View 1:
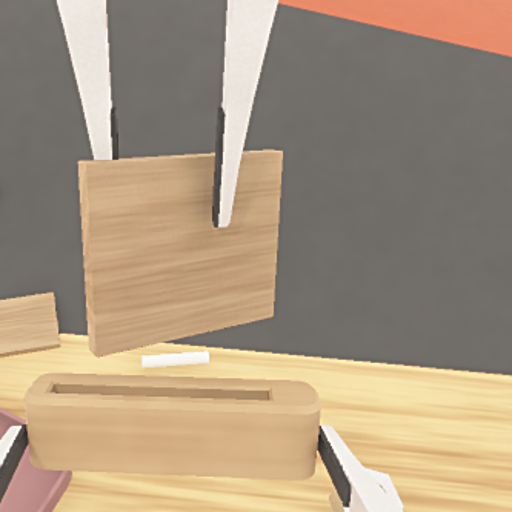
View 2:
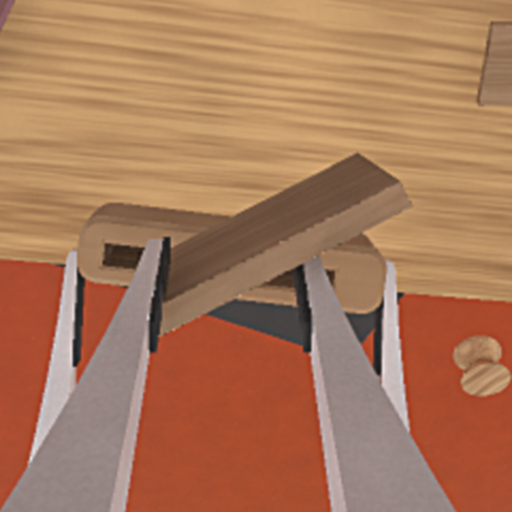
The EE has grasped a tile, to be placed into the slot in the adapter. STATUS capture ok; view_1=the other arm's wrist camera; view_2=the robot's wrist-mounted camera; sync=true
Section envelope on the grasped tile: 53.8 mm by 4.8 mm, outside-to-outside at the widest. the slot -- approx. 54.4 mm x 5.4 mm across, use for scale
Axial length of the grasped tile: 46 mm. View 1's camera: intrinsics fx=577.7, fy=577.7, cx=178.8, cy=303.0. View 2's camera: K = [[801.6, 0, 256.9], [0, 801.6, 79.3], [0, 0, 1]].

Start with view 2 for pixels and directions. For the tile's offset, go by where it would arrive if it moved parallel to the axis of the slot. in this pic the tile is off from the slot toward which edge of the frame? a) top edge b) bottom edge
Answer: a

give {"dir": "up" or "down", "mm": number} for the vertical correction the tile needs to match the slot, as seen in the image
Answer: {"dir": "down", "mm": 13.8}

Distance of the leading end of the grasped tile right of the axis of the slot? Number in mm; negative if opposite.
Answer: 8.0

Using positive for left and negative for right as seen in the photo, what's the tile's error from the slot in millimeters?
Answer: -8.0 mm

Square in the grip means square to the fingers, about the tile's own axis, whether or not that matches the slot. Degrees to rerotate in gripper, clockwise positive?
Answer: +27°

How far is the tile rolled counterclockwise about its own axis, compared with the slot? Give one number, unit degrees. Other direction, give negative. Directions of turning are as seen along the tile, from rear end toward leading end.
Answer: 34
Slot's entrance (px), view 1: (159, 389)
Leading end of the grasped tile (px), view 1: (187, 332)
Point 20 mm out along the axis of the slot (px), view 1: (158, 314)
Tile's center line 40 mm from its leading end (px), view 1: (188, 180)
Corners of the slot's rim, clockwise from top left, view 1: (54, 381), (268, 388), (270, 399), (48, 391)
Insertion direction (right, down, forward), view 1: [0.00, 0.94, 0.34]
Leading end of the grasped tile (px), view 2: (254, 216)
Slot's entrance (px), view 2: (219, 268)
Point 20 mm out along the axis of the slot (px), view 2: (217, 292)
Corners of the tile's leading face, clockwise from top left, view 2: (141, 262), (357, 152), (367, 171), (151, 282)
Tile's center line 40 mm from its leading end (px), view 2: (260, 259)
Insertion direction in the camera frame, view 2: [-0.03, -0.01, 1.00]
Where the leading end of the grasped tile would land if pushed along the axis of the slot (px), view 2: (253, 209)
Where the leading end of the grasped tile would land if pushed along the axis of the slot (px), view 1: (187, 364)

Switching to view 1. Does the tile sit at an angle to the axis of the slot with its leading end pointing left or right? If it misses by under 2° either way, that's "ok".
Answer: ok
